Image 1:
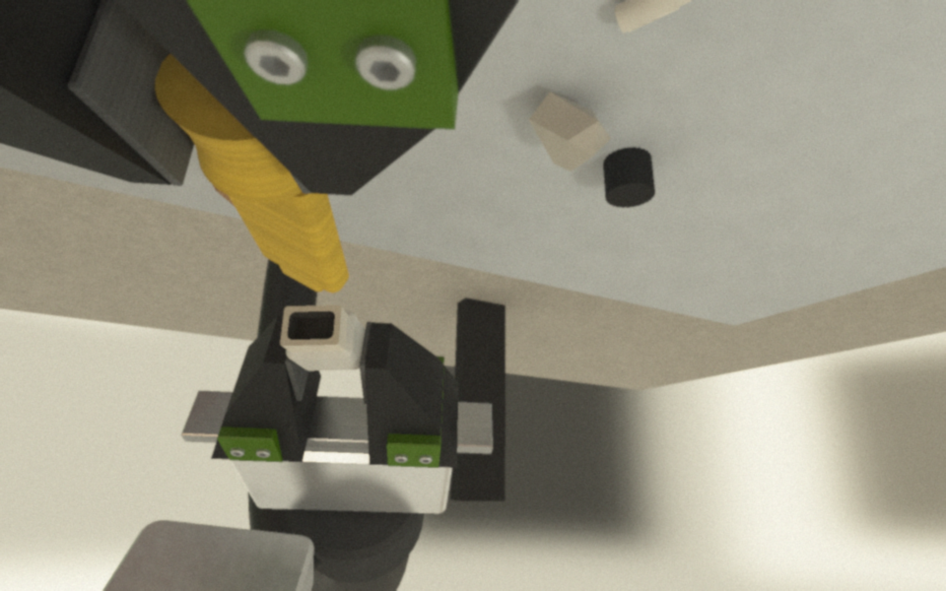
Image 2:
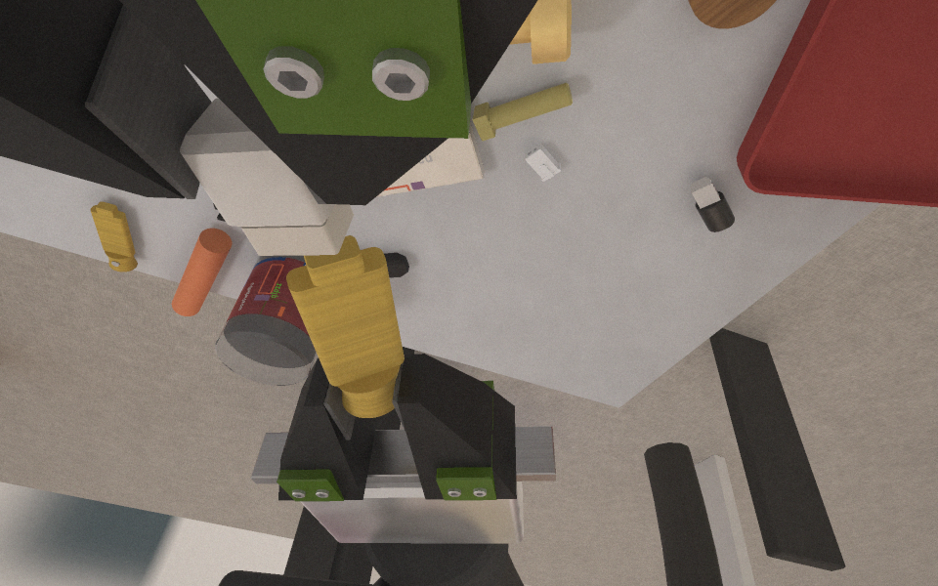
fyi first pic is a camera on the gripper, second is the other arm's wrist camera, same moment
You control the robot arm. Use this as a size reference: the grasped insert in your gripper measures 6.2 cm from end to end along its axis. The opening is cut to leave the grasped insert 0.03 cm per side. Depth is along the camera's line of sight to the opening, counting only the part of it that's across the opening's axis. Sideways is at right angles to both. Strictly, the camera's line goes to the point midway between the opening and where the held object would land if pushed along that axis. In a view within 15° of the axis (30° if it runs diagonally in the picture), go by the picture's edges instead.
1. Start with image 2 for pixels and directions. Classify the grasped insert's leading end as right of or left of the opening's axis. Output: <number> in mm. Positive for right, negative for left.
2.7
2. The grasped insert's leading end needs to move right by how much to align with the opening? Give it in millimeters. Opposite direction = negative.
-2.7
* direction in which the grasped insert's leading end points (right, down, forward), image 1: [-0.11, 0.37, 0.92]
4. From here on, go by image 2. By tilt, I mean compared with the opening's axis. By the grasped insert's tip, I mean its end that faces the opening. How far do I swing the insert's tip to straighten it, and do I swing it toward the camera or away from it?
5°, away from the camera
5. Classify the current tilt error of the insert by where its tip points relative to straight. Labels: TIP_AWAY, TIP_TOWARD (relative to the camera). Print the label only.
TIP_TOWARD
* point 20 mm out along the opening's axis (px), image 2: [342, 303]
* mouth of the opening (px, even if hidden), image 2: [306, 233]
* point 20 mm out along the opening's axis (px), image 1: [283, 298]
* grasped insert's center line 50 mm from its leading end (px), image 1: [252, 141]
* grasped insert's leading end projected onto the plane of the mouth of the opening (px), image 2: [307, 201]
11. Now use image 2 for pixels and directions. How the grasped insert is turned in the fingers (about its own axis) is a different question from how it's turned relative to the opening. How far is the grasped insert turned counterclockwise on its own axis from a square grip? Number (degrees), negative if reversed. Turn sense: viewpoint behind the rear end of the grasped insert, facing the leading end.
-24
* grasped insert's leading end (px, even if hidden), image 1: [309, 272]
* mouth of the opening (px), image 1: [311, 325]
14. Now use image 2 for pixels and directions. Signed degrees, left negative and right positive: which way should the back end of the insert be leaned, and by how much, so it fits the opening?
+6°
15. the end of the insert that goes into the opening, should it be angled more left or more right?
left
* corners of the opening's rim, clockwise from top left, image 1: [289, 311], [335, 310], [333, 339], [286, 340]
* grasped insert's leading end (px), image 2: [331, 251]
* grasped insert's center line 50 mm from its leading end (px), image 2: [368, 372]
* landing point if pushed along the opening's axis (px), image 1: [325, 292]
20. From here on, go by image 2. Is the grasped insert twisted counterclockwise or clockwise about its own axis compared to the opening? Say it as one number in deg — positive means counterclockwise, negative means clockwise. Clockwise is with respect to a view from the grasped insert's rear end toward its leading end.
-29
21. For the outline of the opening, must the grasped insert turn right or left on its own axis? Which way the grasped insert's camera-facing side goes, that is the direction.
left
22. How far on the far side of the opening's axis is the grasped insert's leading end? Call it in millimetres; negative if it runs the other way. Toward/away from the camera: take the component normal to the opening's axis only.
9.3
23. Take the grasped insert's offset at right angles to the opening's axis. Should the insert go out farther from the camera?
No
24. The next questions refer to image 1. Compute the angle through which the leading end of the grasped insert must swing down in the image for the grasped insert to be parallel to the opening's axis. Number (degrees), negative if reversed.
-1
